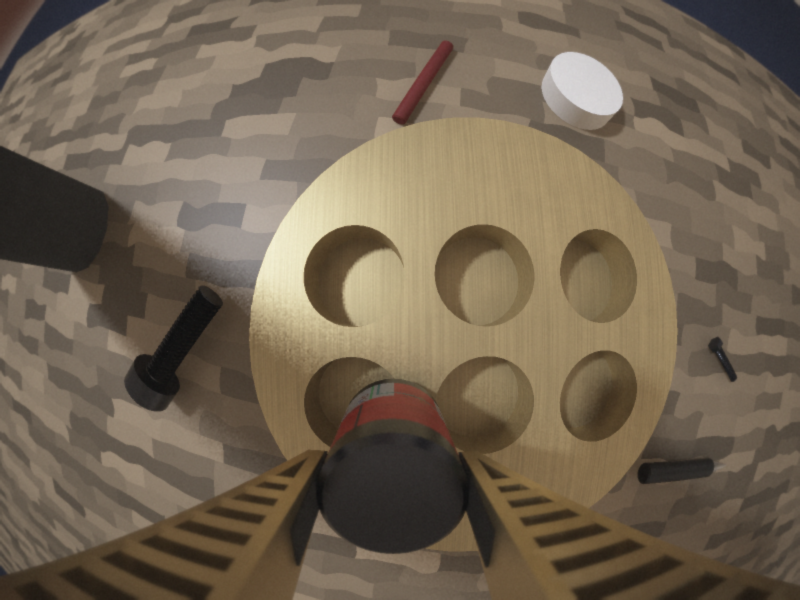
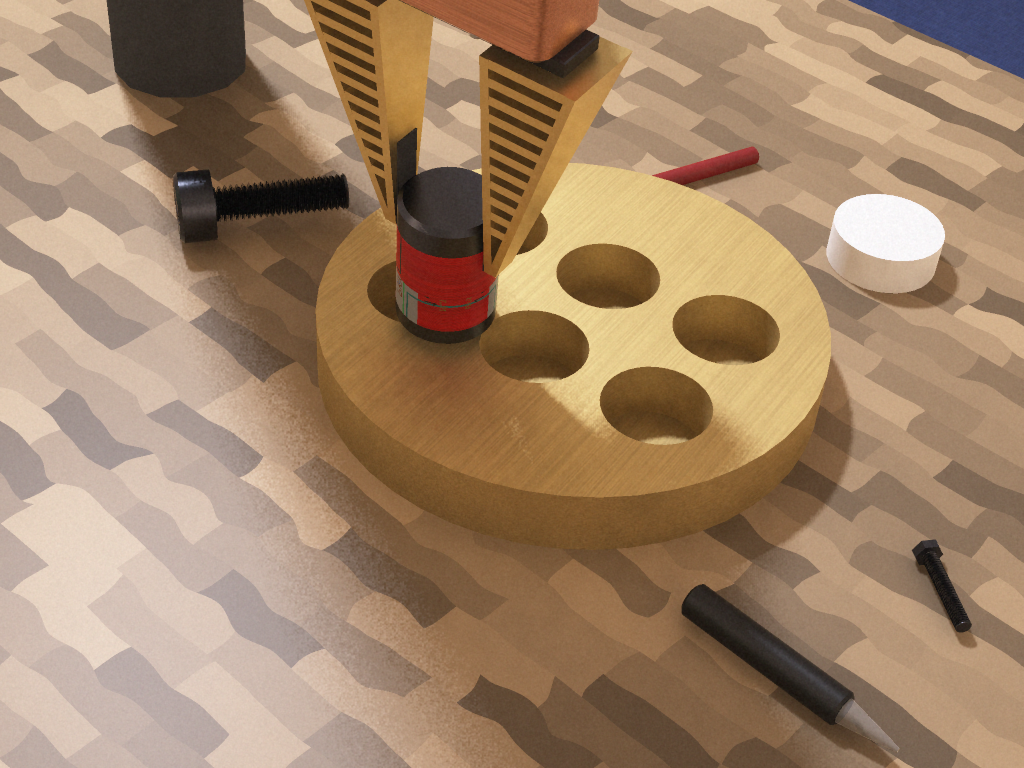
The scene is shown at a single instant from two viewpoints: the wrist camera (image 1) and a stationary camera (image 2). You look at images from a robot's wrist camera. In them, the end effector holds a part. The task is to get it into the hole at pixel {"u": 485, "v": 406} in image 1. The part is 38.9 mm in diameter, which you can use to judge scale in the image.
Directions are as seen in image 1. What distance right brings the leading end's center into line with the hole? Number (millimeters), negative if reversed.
37.9
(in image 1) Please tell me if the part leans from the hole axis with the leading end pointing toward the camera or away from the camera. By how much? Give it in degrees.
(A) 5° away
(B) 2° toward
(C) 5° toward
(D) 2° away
C
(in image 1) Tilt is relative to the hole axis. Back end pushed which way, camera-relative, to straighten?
Toward the camera.
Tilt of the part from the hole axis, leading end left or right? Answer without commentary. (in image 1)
left
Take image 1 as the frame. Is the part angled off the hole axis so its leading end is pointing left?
yes
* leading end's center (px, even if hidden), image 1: (393, 423)
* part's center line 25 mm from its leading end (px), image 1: (393, 449)
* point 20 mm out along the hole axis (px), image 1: (497, 420)
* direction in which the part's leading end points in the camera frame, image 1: [-0.01, 0.01, 1.00]
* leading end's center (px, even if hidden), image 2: (445, 311)
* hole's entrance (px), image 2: (534, 345)
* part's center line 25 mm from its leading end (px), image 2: (447, 264)
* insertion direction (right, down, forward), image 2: [-0.05, 0.74, 0.67]
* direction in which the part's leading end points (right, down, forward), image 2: [-0.06, 0.67, 0.74]
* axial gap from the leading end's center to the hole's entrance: 1.7 mm
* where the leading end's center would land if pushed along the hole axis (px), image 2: (445, 314)
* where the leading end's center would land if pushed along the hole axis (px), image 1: (393, 422)
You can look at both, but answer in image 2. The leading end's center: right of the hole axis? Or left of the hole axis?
left
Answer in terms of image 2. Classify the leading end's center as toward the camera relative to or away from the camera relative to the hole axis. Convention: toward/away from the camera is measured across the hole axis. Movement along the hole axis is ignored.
away
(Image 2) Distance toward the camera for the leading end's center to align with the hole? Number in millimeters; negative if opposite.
15.1
